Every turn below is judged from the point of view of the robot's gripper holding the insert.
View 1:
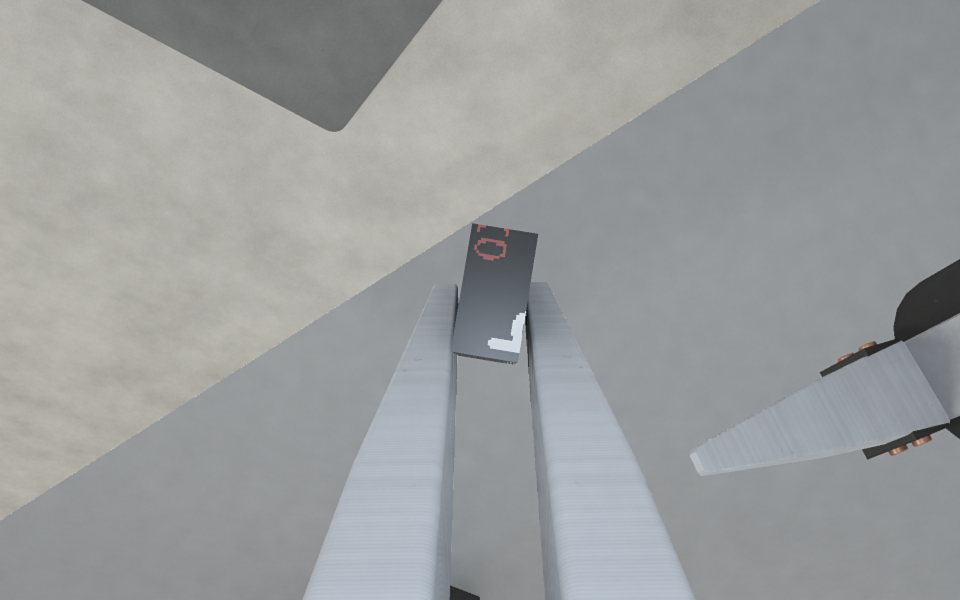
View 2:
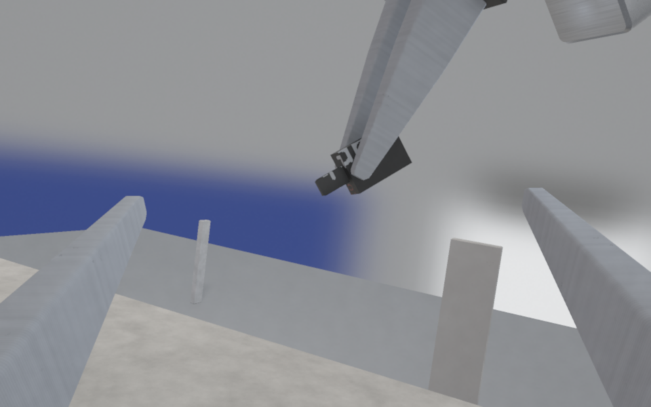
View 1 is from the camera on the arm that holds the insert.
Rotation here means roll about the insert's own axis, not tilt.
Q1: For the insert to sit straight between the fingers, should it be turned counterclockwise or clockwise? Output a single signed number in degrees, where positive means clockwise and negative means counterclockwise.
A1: -10
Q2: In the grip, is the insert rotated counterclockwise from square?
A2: No
